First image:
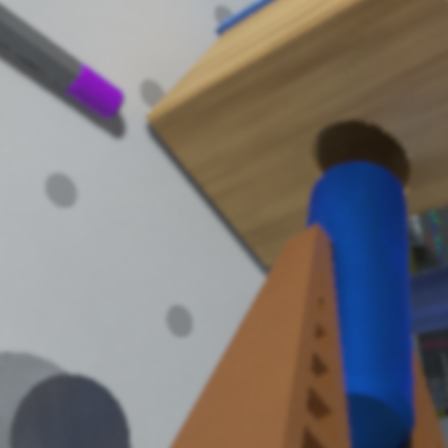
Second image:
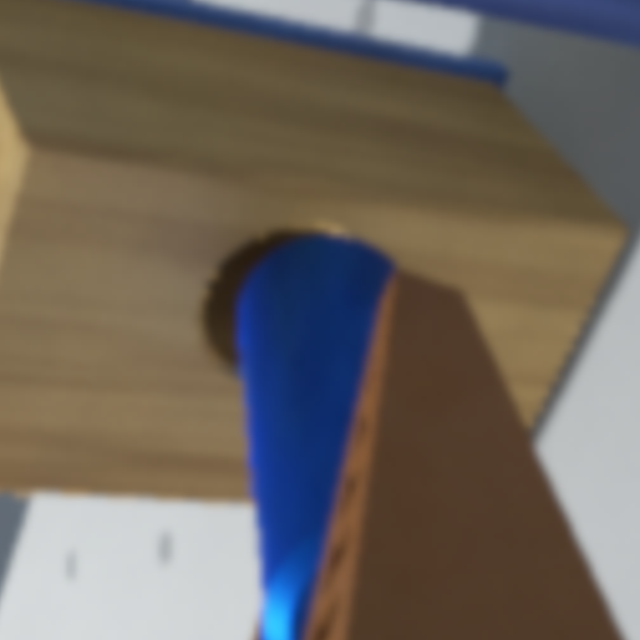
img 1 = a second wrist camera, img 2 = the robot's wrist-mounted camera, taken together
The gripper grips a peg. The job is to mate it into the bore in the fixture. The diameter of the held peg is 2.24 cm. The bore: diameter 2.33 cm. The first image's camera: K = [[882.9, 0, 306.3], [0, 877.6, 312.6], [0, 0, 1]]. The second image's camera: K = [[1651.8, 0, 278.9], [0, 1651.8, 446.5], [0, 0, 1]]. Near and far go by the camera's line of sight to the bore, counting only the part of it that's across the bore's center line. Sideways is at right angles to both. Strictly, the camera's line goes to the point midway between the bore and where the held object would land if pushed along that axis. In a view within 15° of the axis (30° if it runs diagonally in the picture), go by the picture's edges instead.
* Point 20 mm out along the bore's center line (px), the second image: [341, 395]
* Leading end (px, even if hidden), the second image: [324, 310]
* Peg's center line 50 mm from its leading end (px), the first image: [352, 342]
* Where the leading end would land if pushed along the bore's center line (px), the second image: [305, 279]
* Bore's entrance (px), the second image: [288, 306]

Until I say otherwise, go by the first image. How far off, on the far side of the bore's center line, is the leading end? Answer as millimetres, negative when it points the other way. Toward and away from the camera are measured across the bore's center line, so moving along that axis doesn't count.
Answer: 3.0

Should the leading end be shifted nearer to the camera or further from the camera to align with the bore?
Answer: Nearer

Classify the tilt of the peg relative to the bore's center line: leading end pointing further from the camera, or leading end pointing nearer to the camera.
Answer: Further

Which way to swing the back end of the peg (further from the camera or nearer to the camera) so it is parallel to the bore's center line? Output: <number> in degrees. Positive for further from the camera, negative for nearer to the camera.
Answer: 13.4
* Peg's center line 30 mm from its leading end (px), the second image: [346, 416]

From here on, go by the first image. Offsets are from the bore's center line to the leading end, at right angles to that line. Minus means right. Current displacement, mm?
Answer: -3.4 mm

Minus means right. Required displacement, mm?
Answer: 3.4 mm
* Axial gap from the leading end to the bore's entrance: 7.4 mm
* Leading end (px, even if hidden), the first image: [357, 199]
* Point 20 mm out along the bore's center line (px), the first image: [330, 216]
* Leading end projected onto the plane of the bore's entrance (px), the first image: [368, 181]

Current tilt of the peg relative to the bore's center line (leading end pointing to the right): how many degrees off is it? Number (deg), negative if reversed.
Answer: -14.8

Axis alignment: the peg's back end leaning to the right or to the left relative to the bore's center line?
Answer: Right
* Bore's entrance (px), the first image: [361, 165]
